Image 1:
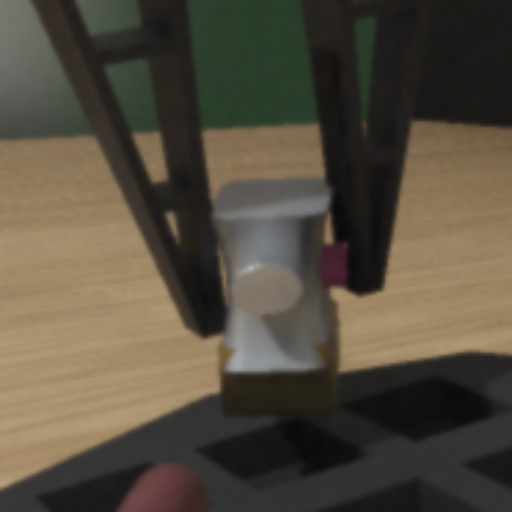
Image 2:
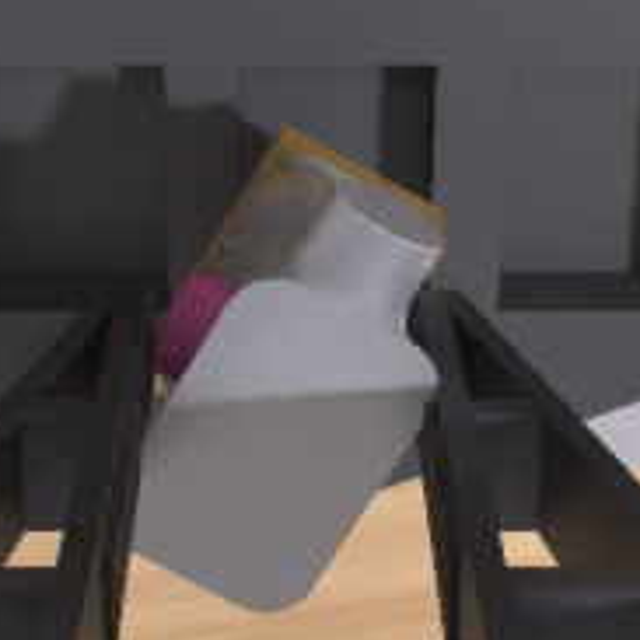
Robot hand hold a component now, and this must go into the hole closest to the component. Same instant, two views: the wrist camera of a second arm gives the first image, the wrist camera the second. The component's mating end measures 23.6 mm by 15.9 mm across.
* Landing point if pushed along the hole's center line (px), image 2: (298, 222)
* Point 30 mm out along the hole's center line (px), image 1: (247, 256)
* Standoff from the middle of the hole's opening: 0.79 cm
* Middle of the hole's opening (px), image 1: (280, 451)
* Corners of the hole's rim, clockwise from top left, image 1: (191, 448), (299, 416), (374, 455), (259, 491)
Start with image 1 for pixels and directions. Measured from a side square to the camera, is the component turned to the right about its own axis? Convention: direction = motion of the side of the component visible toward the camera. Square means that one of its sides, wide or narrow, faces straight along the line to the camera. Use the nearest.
No
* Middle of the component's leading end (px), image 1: (284, 390)
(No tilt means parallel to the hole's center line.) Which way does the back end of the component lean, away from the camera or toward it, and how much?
Toward the camera, 1.7 degrees.
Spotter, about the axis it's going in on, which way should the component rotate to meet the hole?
Counterclockwise
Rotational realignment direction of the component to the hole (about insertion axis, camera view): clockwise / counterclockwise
counterclockwise
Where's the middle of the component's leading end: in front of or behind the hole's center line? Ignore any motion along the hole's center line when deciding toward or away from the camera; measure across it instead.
Behind
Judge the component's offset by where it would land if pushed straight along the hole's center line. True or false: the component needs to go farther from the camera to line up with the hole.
False
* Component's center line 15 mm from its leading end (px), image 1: (278, 293)
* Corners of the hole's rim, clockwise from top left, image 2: (236, 64), (436, 64), (428, 310), (239, 310)
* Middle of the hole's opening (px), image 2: (335, 191)
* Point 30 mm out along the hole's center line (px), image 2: (346, 377)
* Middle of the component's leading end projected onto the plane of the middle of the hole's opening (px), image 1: (292, 440)
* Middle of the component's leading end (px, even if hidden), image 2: (299, 265)
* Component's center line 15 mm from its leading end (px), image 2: (285, 350)
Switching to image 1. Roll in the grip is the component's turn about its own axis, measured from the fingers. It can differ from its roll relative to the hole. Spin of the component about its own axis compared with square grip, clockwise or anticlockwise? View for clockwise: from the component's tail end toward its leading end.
Clockwise
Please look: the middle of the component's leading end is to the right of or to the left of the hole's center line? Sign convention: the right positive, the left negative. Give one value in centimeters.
0.20
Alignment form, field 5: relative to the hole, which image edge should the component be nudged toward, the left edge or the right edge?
Left edge
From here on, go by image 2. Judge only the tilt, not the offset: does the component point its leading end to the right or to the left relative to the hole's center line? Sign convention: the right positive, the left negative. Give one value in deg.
4.5
